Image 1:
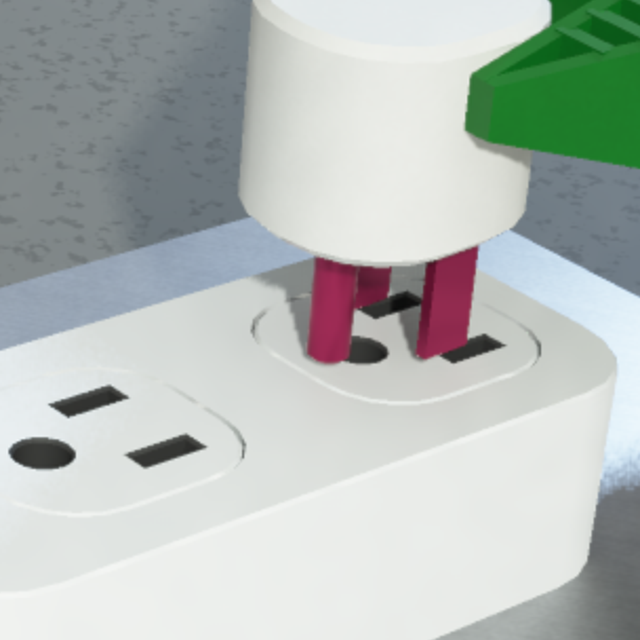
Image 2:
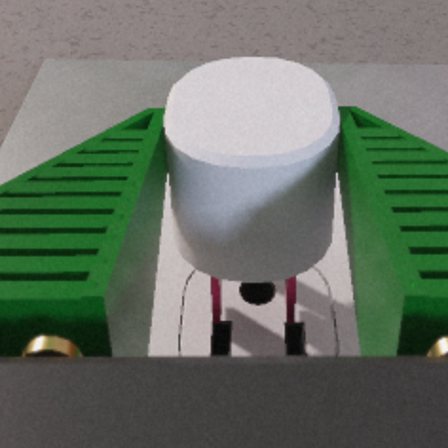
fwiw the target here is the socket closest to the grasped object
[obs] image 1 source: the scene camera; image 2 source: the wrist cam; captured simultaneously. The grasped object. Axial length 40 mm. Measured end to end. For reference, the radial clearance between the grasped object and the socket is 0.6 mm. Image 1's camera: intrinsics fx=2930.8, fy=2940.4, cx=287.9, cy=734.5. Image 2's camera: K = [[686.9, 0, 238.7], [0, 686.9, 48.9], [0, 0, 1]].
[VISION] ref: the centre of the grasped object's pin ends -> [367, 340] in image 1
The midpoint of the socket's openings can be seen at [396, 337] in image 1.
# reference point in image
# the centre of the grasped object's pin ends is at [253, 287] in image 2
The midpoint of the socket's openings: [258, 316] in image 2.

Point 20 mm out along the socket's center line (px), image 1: [416, 169]
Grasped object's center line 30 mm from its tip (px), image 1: [394, 85]
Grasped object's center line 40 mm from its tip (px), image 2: [251, 102]
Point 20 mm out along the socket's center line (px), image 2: [261, 234]
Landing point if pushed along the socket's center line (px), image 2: [253, 292]
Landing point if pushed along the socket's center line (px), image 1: [366, 351]
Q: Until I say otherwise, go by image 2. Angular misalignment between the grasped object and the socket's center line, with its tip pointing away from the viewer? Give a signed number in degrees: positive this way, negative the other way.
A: -2
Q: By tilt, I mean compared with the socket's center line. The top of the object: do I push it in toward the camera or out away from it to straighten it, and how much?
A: In toward the camera, 2 degrees
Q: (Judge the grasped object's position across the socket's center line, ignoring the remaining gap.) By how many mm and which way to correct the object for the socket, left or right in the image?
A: 1 mm right
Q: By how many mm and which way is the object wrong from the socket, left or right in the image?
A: 1 mm left
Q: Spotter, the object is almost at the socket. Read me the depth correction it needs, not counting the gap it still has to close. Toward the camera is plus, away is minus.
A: +5 mm
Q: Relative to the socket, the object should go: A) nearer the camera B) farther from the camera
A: A
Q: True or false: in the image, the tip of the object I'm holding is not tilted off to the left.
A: True
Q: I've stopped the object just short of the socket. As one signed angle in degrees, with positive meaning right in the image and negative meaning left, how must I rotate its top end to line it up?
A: 2°
